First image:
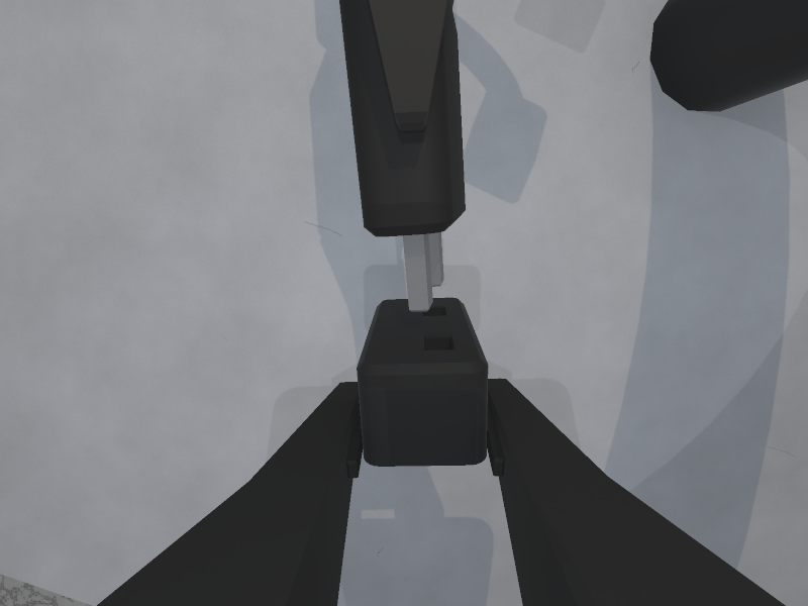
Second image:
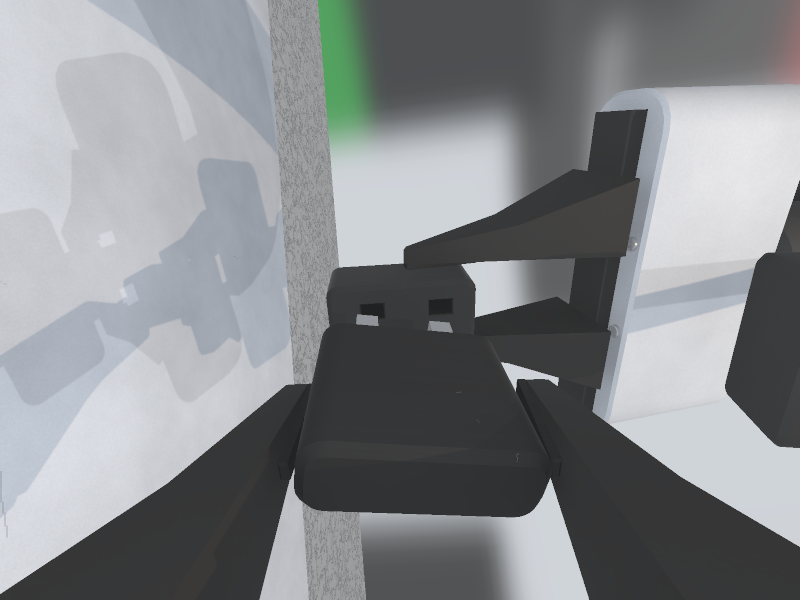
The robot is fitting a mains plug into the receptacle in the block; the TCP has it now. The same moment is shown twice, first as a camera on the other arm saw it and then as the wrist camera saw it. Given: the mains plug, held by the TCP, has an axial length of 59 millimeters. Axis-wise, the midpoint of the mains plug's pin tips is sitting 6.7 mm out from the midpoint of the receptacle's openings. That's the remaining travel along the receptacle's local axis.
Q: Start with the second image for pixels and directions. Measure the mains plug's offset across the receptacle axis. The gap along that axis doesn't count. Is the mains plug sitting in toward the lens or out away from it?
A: out
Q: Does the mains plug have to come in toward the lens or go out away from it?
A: in
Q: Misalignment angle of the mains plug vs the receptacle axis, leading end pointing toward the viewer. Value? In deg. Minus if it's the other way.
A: +2
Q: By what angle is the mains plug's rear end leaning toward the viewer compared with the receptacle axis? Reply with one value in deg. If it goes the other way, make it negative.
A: -2
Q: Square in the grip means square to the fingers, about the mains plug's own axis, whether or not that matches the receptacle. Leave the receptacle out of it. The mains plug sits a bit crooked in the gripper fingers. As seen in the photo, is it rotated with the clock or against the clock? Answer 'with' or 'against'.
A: with
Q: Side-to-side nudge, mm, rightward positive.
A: 2.1 mm
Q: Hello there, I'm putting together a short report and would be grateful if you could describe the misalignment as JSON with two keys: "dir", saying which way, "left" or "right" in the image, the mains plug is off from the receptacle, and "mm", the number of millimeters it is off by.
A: {"dir": "left", "mm": 2.1}
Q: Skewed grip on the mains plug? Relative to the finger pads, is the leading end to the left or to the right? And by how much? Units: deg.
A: left, 5°
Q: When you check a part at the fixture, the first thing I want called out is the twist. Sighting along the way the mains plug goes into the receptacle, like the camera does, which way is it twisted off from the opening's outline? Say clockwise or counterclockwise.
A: clockwise
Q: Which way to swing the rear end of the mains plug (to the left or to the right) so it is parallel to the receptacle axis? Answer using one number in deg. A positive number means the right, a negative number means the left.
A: +1
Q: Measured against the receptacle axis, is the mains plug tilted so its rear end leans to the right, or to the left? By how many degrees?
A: left, 1°
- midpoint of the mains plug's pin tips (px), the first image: [429, 294]
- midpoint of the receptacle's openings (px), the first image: [436, 324]
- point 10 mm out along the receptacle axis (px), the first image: [435, 282]
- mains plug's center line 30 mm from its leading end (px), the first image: [419, 158]
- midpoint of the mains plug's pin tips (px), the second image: [402, 323]
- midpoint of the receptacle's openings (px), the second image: [406, 309]
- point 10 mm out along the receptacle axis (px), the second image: [409, 323]
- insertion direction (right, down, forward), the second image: [-0.08, -0.39, 0.92]
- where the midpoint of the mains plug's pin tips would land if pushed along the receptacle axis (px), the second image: [401, 314]
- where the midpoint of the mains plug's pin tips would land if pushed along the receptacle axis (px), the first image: [429, 322]
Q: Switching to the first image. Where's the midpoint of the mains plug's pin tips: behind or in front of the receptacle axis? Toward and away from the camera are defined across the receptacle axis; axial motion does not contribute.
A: behind
